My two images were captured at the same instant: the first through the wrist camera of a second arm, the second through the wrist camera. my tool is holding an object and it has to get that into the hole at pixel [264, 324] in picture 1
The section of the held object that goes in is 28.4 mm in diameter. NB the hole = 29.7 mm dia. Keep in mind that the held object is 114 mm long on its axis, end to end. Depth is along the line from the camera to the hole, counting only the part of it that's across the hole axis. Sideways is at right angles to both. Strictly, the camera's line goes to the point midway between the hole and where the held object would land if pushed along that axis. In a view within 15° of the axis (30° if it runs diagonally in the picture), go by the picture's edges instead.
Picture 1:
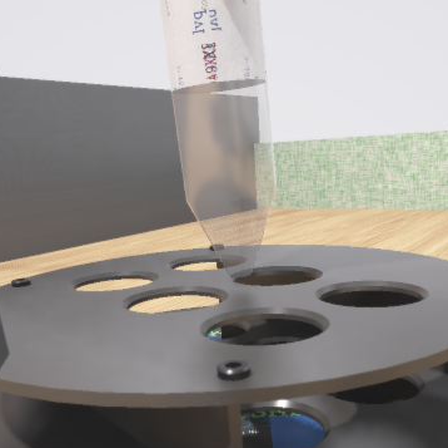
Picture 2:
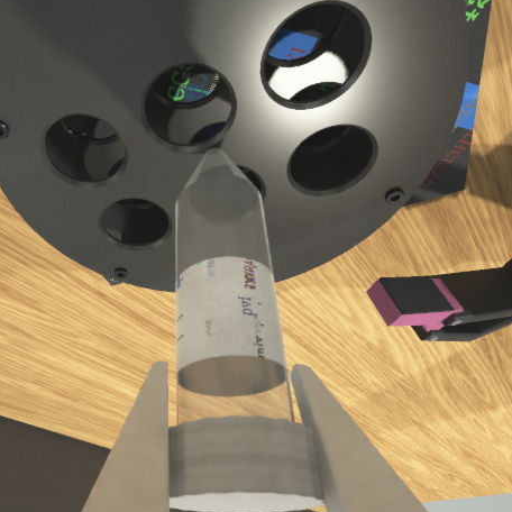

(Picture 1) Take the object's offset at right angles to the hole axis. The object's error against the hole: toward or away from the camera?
Away

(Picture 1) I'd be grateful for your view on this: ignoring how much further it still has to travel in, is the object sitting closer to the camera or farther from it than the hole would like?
farther

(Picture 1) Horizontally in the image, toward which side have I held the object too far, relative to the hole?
The left.

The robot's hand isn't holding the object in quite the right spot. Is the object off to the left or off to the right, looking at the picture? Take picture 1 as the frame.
It's off to the left.

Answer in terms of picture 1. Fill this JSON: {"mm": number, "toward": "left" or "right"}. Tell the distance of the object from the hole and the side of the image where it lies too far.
{"mm": 6, "toward": "left"}

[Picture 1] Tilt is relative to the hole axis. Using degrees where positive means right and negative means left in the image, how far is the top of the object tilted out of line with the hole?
-3.2°

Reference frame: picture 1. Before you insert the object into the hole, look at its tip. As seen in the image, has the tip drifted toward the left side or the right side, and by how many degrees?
The right side, 3.2 degrees
